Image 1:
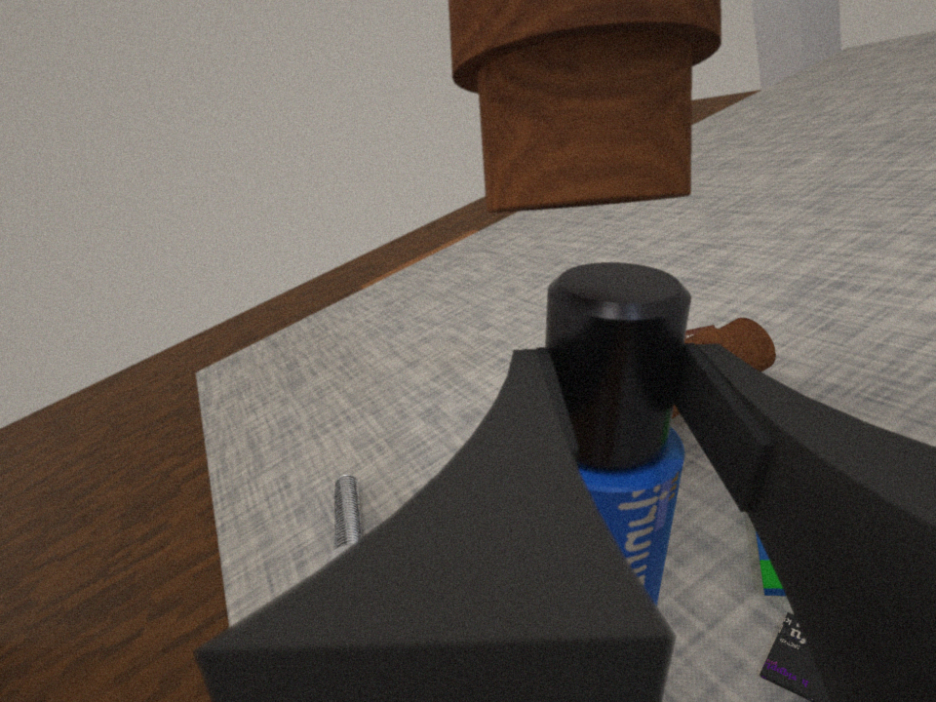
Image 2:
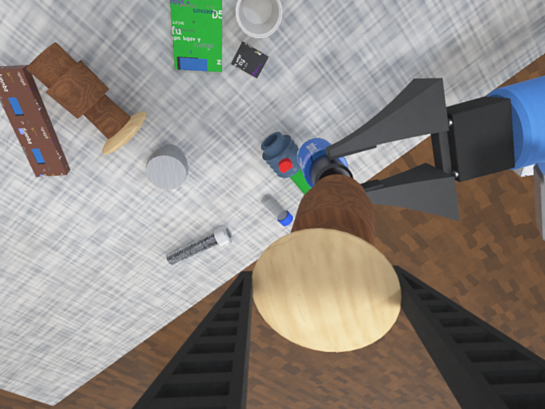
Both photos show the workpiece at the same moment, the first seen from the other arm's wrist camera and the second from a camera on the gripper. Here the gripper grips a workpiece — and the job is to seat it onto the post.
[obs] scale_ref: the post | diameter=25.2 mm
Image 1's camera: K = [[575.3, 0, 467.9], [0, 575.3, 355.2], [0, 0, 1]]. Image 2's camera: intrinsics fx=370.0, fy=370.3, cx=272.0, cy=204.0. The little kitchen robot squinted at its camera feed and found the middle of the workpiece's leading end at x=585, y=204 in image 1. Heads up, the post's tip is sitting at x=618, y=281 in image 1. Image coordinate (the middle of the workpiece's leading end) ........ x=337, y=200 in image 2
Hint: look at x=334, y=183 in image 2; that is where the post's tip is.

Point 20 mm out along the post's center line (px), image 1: x=630, y=164
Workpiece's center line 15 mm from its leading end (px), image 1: x=582, y=111
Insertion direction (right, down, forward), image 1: [0.02, 0.89, 0.46]
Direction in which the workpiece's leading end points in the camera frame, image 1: [0.08, 0.97, 0.22]
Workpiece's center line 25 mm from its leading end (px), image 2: x=334, y=219
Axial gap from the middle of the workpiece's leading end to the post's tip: 13 mm
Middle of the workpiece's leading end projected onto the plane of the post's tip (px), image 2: x=333, y=194
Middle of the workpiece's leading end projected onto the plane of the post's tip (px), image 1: x=580, y=278

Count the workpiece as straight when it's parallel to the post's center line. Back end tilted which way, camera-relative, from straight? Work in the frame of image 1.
Away from the camera.

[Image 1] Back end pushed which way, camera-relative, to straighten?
Toward the camera.

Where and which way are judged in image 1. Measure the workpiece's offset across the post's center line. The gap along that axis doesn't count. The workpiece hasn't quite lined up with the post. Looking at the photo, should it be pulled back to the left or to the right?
It should be pulled back to the right.

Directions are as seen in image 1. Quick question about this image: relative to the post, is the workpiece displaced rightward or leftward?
It's displaced leftward.

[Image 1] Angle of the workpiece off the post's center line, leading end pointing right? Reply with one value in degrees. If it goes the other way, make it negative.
6

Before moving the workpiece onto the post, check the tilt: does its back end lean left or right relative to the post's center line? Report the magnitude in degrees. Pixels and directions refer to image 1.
6 degrees left

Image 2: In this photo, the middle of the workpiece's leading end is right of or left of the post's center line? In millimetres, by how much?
0 mm
